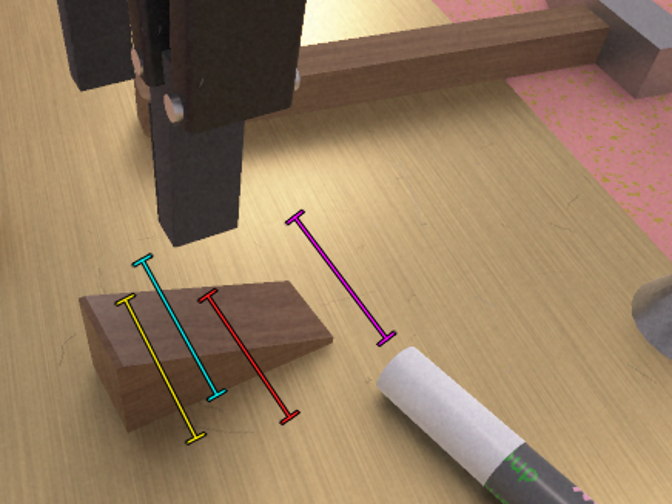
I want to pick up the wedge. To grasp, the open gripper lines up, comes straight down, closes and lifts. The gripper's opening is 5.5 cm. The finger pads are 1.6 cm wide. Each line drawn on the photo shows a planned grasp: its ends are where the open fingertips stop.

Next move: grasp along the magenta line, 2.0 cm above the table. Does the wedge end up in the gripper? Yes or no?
No
